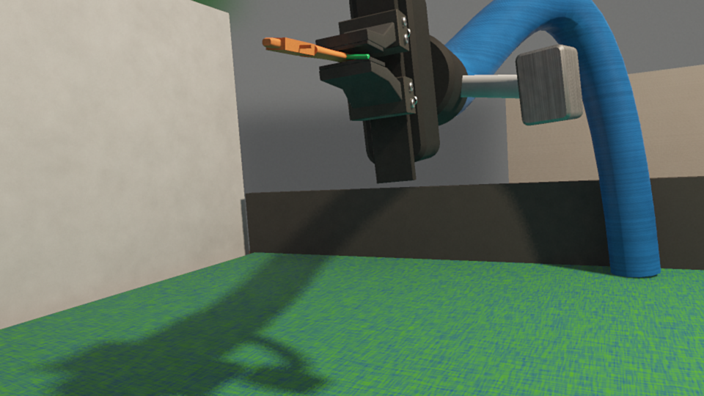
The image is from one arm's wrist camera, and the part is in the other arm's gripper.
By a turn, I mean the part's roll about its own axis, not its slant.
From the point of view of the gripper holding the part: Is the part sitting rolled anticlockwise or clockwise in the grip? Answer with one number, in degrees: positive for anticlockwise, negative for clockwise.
11
